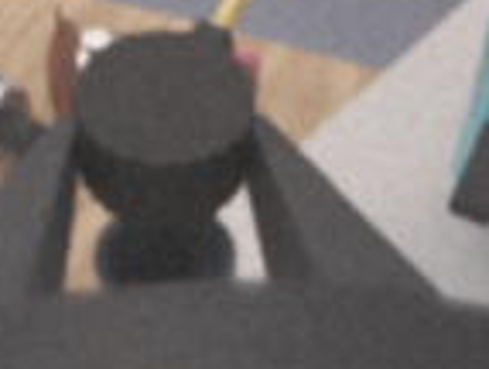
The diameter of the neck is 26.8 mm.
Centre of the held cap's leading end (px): (162, 159)
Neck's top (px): (164, 253)
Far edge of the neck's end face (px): (163, 199)
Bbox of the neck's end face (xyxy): [94, 199, 235, 312]
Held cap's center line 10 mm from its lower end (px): (163, 124)
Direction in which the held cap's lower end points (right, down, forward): [0.00, 0.70, 0.71]
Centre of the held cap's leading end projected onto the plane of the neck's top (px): (163, 199)
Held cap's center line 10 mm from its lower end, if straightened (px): (161, 121)
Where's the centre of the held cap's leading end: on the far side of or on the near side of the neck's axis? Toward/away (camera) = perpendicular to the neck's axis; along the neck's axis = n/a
Far side
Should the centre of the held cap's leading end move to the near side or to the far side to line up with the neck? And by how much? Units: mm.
13 mm to the near side
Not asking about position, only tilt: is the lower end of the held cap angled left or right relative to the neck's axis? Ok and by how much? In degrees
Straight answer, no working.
2° left
